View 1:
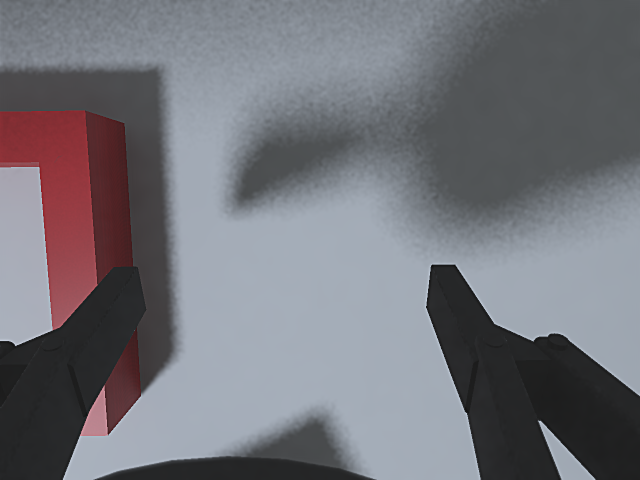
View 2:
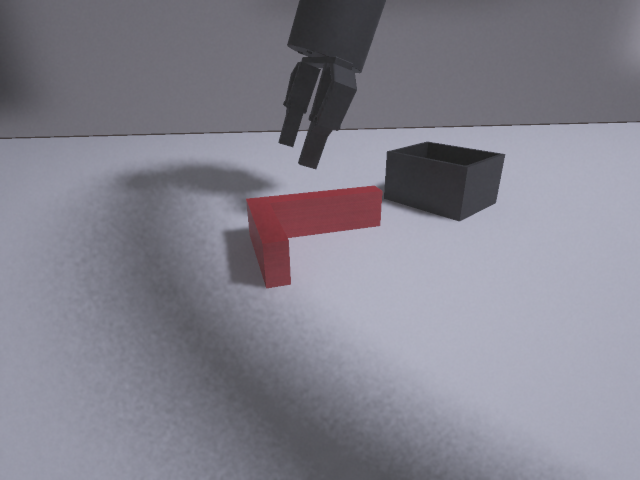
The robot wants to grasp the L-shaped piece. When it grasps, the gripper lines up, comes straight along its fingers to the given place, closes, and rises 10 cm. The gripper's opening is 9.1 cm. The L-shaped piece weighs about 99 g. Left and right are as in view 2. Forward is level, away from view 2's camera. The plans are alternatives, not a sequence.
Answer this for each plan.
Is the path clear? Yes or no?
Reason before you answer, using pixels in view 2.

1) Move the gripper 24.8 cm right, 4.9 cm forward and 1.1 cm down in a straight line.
Path of the gripper's tip: (295, 154) to (516, 151)
Height above the table: 5.2 cm to 4.1 cm
After 10.3 cm, a finger hits the tray at (422, 158).
Answer: No

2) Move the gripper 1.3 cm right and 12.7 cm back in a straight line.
Path of the gripper's tip: (295, 154) to (302, 194)
Height above the table: 5.2 cm to 5.2 cm
Nothing is in the way.
Answer: Yes

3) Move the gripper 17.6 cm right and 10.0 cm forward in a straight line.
Path of the gripper's tip: (295, 154) to (441, 134)
Height above the table: 5.2 cm to 5.2 cm
After 9.3 cm, a finger hits the tray at (394, 152).
Answer: No
